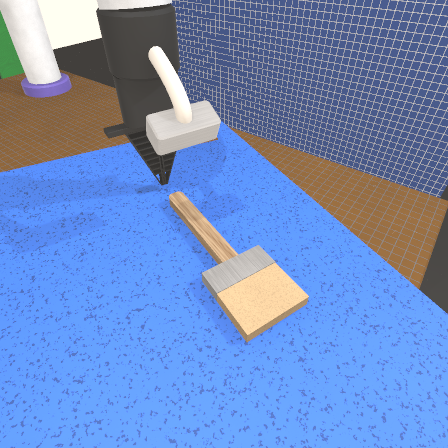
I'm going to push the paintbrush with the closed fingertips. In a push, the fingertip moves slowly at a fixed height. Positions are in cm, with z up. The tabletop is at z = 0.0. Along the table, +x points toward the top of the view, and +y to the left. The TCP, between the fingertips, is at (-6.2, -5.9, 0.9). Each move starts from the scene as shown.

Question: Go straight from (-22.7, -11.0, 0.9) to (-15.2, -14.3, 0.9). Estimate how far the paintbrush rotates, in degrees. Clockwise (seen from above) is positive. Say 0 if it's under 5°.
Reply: 27

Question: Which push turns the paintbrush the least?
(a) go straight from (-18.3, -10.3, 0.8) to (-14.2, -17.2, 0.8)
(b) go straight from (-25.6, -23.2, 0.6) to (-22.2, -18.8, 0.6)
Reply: (b)

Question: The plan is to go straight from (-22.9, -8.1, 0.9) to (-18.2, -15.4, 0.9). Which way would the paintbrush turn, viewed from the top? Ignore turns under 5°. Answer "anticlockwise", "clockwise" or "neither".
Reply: neither

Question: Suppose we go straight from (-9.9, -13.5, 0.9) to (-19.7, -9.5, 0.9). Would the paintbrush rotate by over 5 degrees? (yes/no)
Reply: yes

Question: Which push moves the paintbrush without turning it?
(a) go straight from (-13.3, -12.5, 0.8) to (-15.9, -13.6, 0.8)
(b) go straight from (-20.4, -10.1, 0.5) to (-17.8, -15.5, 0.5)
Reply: (a)
